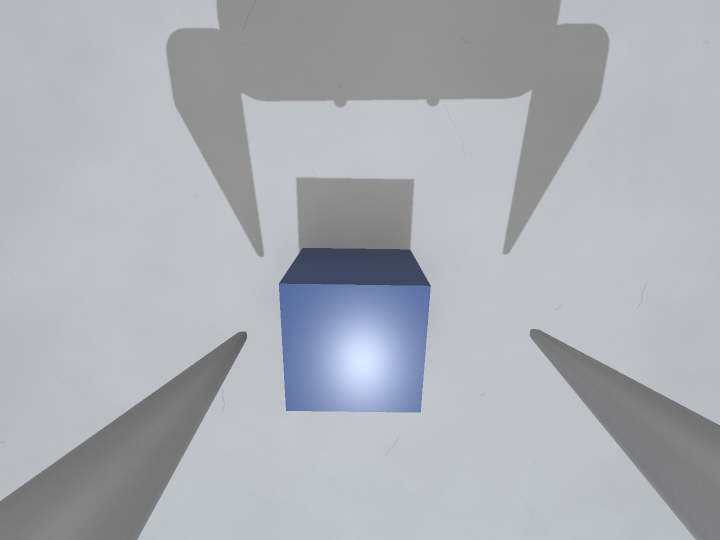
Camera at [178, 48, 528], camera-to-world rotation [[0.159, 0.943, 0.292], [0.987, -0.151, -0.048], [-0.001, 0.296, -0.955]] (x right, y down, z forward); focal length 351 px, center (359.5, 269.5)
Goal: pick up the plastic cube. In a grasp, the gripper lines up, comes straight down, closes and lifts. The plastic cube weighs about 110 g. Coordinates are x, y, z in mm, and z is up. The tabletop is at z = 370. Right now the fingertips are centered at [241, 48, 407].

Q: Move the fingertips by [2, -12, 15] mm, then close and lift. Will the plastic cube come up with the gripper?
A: No

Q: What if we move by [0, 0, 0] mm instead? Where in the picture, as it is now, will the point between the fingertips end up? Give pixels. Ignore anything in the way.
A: [388, 333]

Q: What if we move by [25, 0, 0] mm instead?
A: [396, 390]

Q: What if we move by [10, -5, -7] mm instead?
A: [378, 349]

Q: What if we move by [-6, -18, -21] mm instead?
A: [341, 306]
